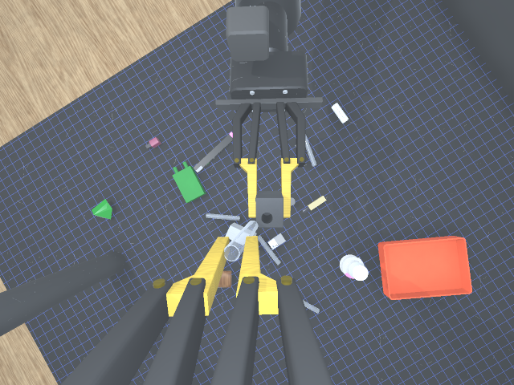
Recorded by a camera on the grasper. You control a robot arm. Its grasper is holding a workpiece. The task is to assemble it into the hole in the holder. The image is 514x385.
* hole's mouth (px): (266, 218)
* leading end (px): (252, 225)
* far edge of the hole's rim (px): (266, 223)
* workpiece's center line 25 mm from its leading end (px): (247, 232)
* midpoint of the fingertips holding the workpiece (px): (237, 243)
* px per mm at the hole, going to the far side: 1.1
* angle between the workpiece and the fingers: 10 degrees
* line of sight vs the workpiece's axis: 16 degrees
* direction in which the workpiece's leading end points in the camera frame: [0.15, -0.07, 0.99]

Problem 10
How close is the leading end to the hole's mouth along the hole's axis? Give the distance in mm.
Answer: Unclear from this far: probably 0 to 6 mm. A closer look would help.
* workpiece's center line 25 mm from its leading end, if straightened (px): (250, 235)
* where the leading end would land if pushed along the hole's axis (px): (253, 224)

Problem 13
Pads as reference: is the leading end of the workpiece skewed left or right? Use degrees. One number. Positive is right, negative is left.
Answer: 7

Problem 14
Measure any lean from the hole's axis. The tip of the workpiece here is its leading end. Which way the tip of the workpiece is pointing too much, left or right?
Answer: It points too much to the right.

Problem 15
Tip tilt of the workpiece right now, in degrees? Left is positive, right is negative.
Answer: -6°

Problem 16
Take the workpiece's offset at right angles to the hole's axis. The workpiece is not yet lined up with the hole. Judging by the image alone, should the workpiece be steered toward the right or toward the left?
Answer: Toward the right

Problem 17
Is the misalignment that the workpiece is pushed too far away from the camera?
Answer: Yes

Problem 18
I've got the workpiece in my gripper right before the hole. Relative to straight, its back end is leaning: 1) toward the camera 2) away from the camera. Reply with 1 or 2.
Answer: 1

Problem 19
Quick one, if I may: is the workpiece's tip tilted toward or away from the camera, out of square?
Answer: Away
